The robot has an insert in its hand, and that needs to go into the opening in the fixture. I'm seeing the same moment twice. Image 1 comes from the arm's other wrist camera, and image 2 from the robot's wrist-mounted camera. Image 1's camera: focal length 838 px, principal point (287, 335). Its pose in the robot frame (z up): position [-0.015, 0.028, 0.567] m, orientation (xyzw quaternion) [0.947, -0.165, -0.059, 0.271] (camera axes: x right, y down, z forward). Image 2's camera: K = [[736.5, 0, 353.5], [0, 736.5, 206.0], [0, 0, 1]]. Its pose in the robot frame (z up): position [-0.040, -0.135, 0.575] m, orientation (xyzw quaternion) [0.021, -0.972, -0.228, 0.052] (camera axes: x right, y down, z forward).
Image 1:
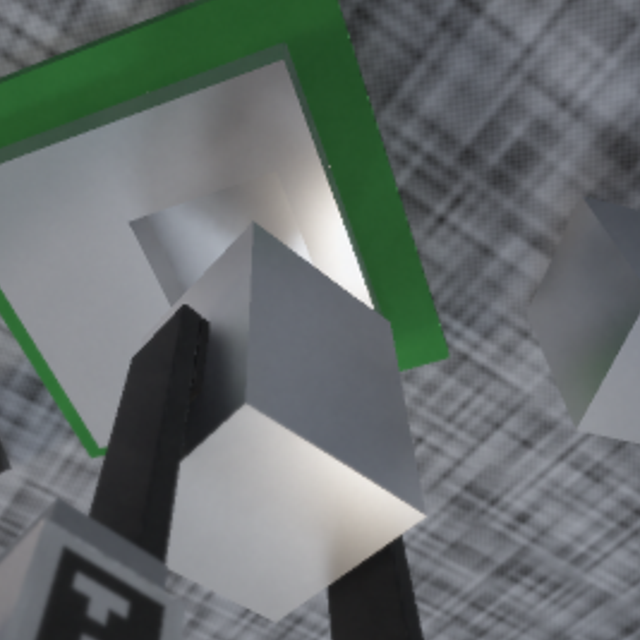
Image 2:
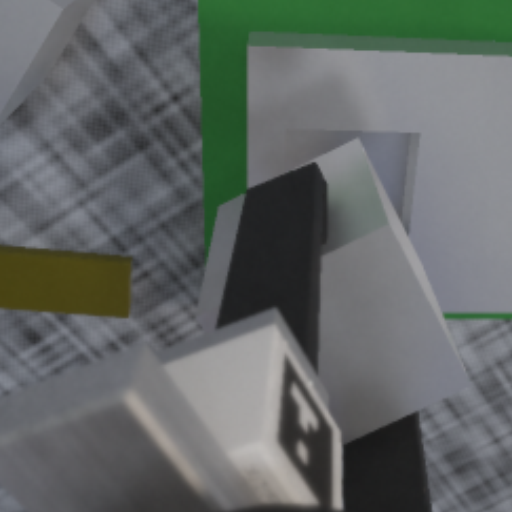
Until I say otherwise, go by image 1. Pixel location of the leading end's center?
(265, 330)
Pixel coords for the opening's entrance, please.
(231, 264)
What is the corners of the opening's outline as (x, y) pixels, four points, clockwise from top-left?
(127, 221), (276, 171), (329, 305), (191, 347)
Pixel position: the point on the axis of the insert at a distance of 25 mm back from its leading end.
(264, 414)
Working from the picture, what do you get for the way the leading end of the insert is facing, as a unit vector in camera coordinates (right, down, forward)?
[-0.01, -0.60, 0.80]
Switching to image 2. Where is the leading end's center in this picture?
(323, 235)
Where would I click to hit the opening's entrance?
(349, 192)
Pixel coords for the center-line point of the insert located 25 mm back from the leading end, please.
(329, 284)
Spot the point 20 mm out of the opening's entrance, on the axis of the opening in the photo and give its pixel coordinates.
(356, 226)
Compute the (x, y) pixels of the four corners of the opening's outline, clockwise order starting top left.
(285, 128), (420, 132), (407, 249), (282, 248)
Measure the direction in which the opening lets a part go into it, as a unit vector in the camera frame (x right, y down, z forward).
[-0.09, -0.45, 0.89]
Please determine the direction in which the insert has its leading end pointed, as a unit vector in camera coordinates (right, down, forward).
[-0.09, -0.36, 0.93]
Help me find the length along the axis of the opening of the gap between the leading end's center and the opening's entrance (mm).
30
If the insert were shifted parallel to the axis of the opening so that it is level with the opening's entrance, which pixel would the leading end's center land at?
(317, 183)
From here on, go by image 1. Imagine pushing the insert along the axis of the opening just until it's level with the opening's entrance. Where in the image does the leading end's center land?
(271, 262)
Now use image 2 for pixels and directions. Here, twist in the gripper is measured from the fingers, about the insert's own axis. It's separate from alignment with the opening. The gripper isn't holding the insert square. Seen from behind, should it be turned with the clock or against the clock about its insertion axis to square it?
It should be turned with the clock.
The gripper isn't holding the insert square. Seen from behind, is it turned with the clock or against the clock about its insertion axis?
It's turned against the clock.
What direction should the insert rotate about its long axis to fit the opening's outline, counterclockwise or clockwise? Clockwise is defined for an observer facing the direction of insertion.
Clockwise
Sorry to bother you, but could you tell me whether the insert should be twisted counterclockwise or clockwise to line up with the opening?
Clockwise
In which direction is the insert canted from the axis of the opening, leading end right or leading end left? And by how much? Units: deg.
1° left
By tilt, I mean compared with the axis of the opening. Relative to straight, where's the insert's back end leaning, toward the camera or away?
It's leaning toward the camera.
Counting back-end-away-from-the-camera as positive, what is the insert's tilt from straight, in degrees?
-5 degrees
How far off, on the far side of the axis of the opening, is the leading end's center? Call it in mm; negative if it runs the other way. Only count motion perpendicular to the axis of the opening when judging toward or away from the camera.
-4
